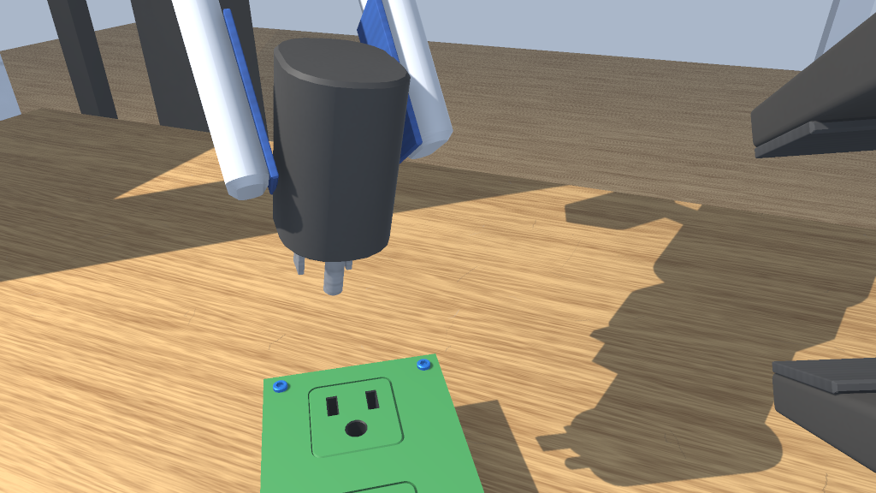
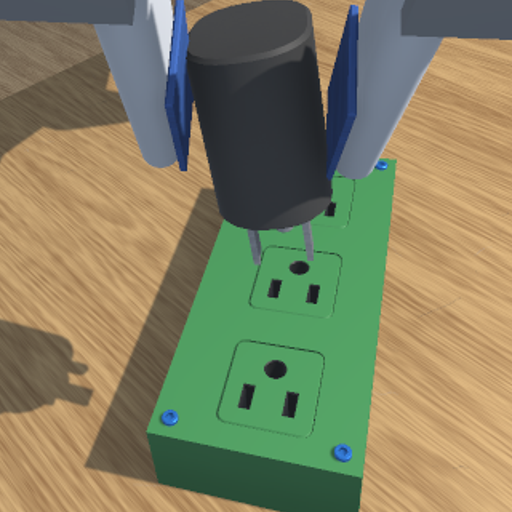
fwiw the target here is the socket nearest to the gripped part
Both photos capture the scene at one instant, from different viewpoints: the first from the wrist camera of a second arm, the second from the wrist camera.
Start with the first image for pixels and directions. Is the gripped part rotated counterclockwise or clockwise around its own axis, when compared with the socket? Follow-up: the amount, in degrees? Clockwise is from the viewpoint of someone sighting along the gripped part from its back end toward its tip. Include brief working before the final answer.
Across its tip, its midline runs from [299, 280] to [353, 274]
Matched to the socket, that would run from [299, 277] to [354, 277]
So it's rolled about 10° counterclockwise
Answer: 10° counterclockwise
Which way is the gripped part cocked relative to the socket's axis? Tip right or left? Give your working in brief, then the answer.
Tip at [327, 277]
50 mm back along its center line: [339, 90]
If it were straight, that would be at [307, 84]
The difference has a component of 31.9 px right
At about 4.68 px/mm, that's 31.9 / 4.68 = 6.8 mm
Its back end leans asin(6.8 / 50) = 8° that way, so its tip points left
Answer: Left
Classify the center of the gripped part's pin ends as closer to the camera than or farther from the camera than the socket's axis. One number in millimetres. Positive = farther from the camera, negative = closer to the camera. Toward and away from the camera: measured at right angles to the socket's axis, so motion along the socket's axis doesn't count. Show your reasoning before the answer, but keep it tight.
The first image: tip at [327, 277], socket at [354, 414]
The second image: tip at [284, 242], socket at [271, 385]
Let g be the gap along the axis, d the offset away from the first image's camera, and s the offset to the right in the first image
s ≈ -3.8 mm
In the first image it looks 35.0 mm out along the axis: 0.7 g + 0.71 d + 0.01 s = 35.0
In the second image it looks 34.1 mm out along the axis: 0.58 g - 0.79 d + 0.21 s = 34.1
Solving: g = 54.4 mm, d = -4.3 mm
Answer: -4.3
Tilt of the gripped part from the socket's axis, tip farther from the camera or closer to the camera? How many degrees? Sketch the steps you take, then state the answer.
If it were straight, the gripped part would be seen about 58° from end-on
It's seen about 54° from end-on
Its back end leans 58 - 54 = 4° closer to the camera, so its tip points farther from the camera
Answer: 4° farther
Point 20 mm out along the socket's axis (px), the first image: [349, 365]
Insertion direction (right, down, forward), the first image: [-0.01, 0.87, 0.50]
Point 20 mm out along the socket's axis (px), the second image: [269, 341]
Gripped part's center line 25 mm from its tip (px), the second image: [269, 157]
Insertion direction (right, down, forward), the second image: [0.11, 0.78, 0.62]
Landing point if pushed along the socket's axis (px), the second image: [287, 376]
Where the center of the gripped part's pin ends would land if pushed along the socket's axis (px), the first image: [342, 426]
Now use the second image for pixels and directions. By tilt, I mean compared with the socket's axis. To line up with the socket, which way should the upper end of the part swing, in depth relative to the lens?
Toward the lens
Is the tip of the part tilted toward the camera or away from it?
toward
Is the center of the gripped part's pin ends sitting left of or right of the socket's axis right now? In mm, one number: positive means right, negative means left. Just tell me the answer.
4.7
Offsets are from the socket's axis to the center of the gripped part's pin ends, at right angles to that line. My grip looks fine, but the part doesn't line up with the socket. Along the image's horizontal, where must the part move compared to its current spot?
To the left of it.
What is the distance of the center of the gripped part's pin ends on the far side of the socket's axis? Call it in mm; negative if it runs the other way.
3.3
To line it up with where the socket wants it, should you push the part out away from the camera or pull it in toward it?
Pull in
